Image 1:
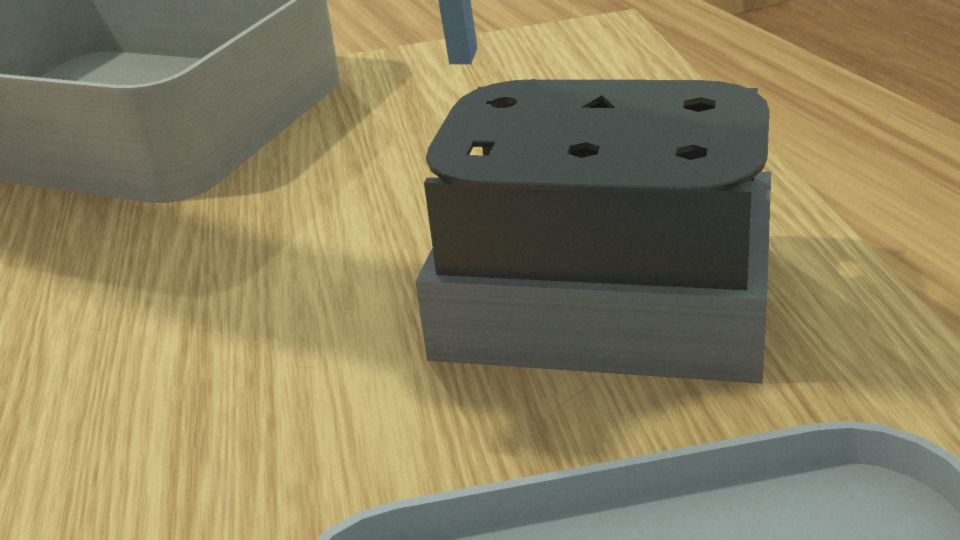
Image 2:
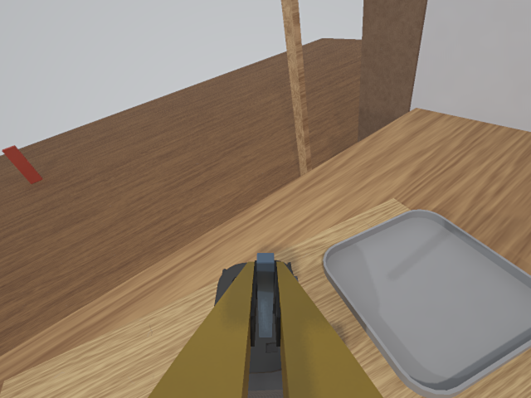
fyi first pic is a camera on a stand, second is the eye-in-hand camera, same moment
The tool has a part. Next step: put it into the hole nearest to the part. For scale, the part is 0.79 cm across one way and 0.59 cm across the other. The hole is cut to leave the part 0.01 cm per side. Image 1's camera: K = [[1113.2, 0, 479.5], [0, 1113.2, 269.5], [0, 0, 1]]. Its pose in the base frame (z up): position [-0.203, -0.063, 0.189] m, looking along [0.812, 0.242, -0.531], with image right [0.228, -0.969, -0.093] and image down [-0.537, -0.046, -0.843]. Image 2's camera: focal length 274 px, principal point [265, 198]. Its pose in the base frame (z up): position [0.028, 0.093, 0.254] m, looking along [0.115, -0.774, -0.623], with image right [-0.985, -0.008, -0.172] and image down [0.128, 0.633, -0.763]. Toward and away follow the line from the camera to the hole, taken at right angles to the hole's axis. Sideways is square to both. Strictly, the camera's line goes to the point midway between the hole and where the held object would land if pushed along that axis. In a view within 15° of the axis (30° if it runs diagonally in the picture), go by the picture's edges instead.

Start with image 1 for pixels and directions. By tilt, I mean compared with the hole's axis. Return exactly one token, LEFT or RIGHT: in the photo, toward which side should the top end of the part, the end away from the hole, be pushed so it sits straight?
RIGHT
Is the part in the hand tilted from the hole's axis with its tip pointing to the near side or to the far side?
far side
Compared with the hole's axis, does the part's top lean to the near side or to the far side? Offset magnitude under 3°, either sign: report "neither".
near side
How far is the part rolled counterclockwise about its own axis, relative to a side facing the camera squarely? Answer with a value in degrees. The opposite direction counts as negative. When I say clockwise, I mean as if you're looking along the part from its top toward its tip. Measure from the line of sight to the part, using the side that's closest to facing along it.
-17.1
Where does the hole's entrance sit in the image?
[480, 147]
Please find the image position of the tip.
[463, 57]
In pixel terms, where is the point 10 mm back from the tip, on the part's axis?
[458, 22]
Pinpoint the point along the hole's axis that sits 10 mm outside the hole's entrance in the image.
[477, 113]
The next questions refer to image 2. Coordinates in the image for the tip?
[265, 332]
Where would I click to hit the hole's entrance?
[271, 347]
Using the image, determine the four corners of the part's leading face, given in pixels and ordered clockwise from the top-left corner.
[259, 328], [271, 328], [271, 337], [259, 337]
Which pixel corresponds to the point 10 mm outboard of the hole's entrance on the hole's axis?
[269, 340]
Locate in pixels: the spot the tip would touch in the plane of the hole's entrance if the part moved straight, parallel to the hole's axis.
[272, 350]
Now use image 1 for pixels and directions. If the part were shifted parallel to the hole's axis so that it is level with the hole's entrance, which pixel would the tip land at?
[473, 147]
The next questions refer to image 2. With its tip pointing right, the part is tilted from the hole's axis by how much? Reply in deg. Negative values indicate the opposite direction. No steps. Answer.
-9.3
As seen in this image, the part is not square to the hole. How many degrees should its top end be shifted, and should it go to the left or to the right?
9.3 degrees, to the left
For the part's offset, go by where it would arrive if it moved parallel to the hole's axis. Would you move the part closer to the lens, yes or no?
No
